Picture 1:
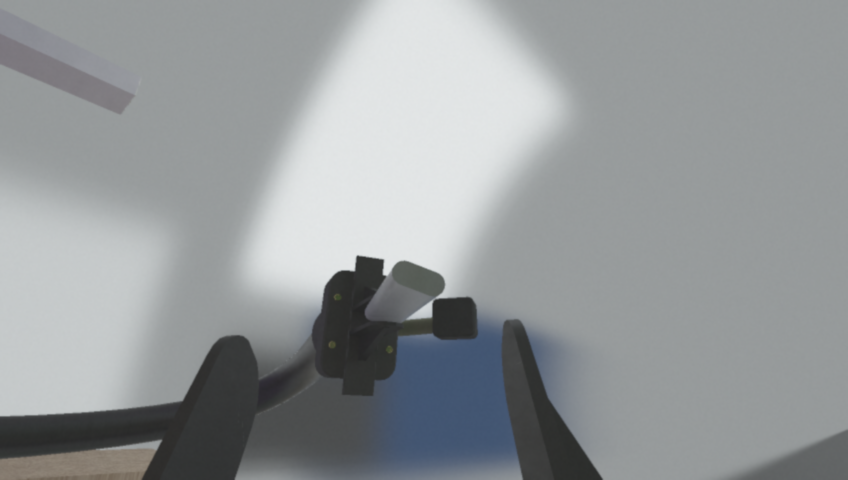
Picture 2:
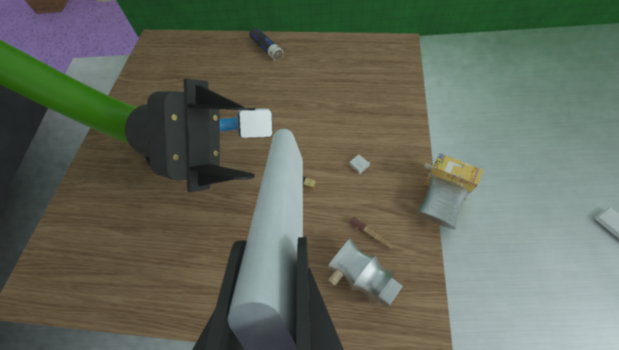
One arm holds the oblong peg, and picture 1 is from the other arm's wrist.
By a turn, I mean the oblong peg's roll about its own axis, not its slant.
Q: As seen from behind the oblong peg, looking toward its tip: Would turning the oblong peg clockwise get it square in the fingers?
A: Yes
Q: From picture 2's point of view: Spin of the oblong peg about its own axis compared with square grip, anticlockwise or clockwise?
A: Anticlockwise
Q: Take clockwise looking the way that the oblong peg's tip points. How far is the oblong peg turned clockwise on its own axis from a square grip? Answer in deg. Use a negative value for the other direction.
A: -16
